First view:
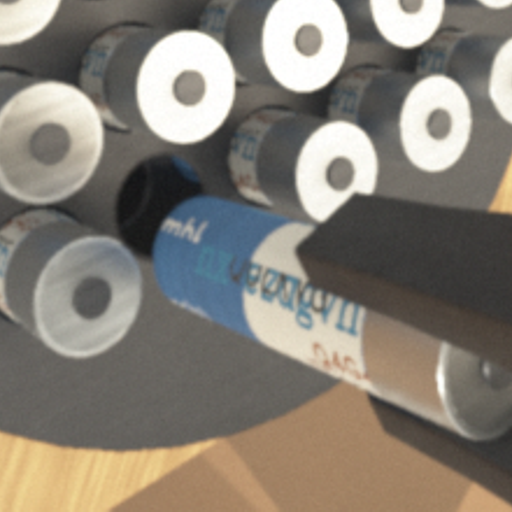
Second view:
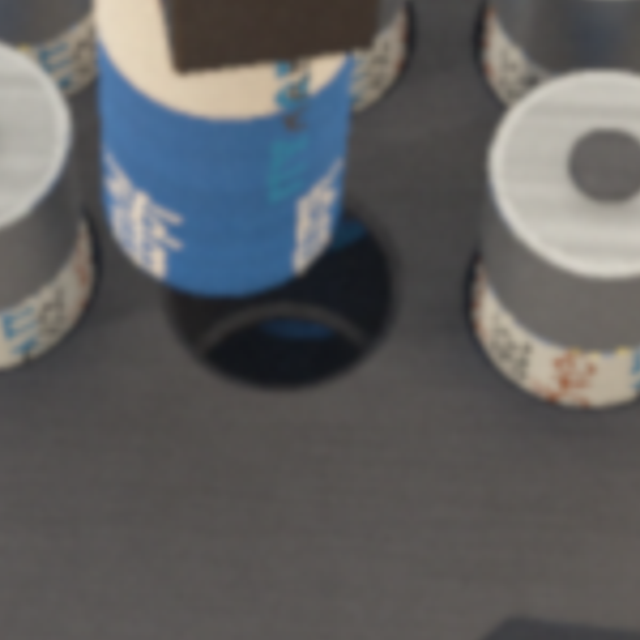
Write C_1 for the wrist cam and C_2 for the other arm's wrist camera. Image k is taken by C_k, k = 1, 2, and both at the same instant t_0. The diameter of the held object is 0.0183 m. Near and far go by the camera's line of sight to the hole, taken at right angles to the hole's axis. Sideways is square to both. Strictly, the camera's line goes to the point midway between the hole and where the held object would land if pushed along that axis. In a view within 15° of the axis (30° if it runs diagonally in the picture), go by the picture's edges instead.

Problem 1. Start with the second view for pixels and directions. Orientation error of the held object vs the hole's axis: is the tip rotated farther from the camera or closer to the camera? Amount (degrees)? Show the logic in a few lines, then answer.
If it were straight, the held object would be seen about 30° from end-on
It's seen about 30° from end-on
Its back end leans 30 - 30 = 0°
Answer: 0°
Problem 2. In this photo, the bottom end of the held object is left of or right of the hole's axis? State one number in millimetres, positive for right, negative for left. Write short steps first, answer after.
Tip at (222, 192), hole at (281, 282)
Gap along the axis ≈ 19.1 mm
Pushed straight in, it lands at (229, 305)
Its miss has a component of 53.5 px left
Scale that way ≈ 11.93 px/mm
Offset = 53.5 / 11.93 = 4.5 mm
Answer: -4.5
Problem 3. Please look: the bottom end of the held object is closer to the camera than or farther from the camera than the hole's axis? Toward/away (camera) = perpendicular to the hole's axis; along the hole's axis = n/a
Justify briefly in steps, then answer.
The second view: tip at (222, 192), hole at (281, 282)
The first view: tip at (199, 251), hole at (163, 206)
Let g be the gap along the axis, d the offset away from the second view's camera, and s the offset to the right in the second view
s ≈ -4.5 mm
In the second view it looks 7.0 mm out along the axis: 0.47 g + 0.89 d + 0.02 s = 7.0
In the first view it looks 8.4 mm out along the axis: 0.51 g - 0.63 d + 0.58 s = 8.4
Solving: g = 19.0 mm, d = -2.1 mm
Answer: Closer
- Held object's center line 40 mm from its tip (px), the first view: (355, 308)
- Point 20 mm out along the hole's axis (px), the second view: (279, 162)
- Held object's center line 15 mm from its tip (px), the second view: (225, 90)
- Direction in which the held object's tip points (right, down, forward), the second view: [-0.04, 0.53, 0.85]
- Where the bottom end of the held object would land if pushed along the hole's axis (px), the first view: (146, 228)
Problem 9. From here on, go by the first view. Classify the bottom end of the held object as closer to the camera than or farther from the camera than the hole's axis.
Closer
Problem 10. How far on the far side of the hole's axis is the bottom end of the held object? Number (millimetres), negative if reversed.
-1.5
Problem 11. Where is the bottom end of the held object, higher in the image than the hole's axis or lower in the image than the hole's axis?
Lower
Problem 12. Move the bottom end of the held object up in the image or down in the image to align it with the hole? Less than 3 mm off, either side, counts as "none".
Up
